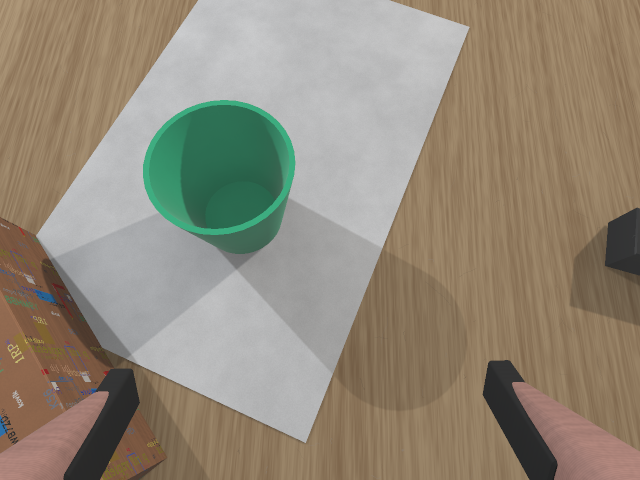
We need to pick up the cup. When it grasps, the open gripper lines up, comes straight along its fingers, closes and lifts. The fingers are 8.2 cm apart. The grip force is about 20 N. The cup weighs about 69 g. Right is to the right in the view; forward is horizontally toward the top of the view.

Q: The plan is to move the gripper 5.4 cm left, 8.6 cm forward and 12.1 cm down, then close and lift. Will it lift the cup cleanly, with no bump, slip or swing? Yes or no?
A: No

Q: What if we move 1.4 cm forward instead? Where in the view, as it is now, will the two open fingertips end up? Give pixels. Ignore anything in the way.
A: [145, 323] and [477, 317]

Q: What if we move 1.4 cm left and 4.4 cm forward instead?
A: [109, 210] and [414, 206]

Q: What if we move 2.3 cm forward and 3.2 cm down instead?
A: [186, 307] and [437, 302]
